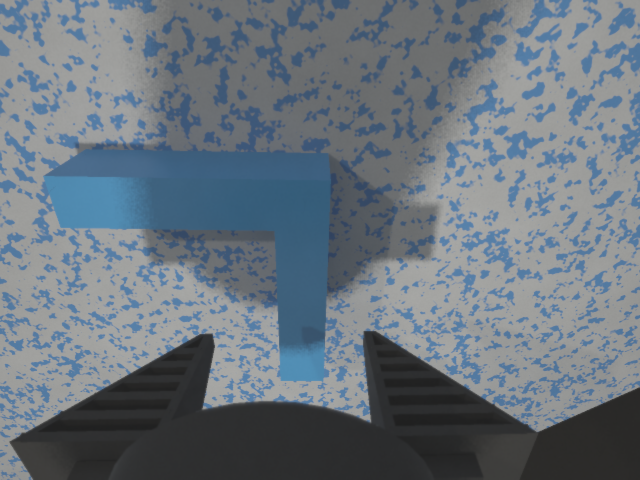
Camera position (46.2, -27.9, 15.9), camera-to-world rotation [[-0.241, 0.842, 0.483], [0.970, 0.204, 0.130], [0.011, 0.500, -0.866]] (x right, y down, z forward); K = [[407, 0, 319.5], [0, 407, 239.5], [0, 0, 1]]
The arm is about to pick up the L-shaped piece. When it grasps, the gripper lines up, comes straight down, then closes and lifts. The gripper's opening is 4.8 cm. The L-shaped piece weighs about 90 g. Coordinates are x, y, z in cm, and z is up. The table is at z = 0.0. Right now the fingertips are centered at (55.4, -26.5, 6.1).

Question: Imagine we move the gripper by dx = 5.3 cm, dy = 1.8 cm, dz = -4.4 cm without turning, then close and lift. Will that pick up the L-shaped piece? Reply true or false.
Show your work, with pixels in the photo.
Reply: Open fingertips: (258, 360) and (357, 359)
Their height above the table: 1.7 cm
Way in: clear.
The fingers overlap it by 1.3 cm from their tips.
Width at the pads: 1.8 cm
Once gripped, the pads press on it head-on.
Weight: about 90 g
Center of mass: (251, 239), 6.9 cm horizontally from the middle of where it's gripped
The pads can hold that.
Answer: true

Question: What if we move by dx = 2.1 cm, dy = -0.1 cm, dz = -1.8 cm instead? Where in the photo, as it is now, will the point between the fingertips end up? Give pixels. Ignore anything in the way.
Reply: (276, 344)

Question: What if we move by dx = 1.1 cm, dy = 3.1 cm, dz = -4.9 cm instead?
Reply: (356, 291)

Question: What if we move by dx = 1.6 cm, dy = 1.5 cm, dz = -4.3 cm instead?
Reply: (321, 301)

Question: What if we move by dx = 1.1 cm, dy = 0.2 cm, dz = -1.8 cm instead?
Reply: (291, 326)

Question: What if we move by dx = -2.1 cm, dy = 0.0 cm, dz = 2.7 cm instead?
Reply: (300, 354)

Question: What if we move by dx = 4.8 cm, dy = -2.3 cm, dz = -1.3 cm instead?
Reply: (208, 392)

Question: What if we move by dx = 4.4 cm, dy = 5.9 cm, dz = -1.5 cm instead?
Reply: (404, 412)
